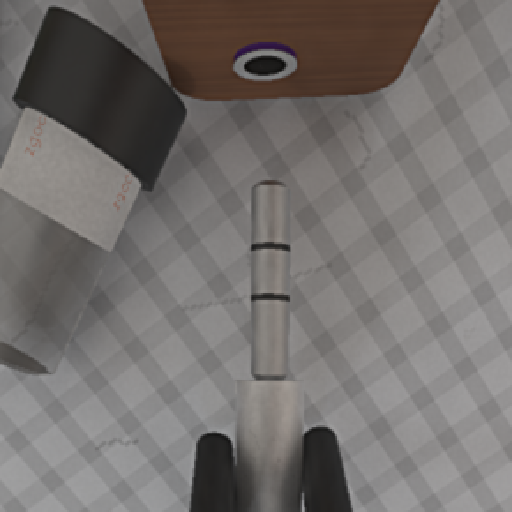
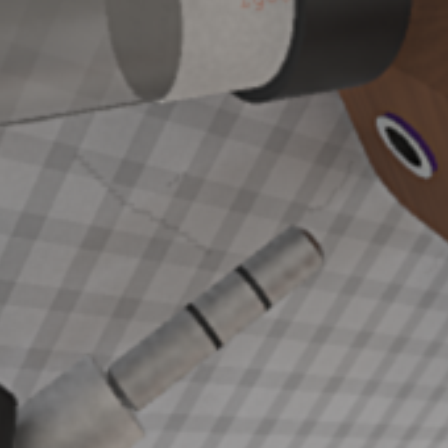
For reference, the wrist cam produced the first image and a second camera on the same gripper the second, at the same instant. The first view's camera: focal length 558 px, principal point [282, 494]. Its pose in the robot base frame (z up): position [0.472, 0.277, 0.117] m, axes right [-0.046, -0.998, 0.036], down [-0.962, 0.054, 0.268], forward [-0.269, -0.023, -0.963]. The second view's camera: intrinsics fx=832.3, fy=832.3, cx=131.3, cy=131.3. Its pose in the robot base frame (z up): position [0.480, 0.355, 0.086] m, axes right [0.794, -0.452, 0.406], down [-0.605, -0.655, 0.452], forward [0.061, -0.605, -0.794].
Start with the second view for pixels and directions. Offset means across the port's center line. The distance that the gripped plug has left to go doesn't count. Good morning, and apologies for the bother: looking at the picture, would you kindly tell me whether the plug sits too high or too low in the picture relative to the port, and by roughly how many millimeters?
Too low, by 2 mm

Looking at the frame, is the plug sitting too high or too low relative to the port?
Too low

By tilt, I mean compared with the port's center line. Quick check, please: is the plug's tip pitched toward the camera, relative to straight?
No

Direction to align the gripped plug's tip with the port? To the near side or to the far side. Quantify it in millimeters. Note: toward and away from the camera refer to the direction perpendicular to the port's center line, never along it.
Far side, 2 mm

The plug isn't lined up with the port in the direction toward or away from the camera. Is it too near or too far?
Too near
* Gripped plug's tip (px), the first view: [270, 184]
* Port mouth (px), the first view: [265, 65]
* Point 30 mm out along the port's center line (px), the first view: [275, 274]
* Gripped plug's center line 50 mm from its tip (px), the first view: [269, 495]
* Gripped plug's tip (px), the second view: [312, 241]
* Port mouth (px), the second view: [403, 146]
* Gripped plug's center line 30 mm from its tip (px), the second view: [117, 393]
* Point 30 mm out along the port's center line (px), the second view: [218, 291]
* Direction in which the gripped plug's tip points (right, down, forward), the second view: [0.80, -0.58, 0.13]
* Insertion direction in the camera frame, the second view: [0.79, -0.60, 0.06]
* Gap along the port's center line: 17 mm
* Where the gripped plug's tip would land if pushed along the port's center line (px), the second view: [419, 157]
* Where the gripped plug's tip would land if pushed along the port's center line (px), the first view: [264, 56]

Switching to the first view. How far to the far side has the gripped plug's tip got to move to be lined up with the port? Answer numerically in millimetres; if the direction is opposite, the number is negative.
3

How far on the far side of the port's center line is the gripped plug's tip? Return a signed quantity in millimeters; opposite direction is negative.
-3
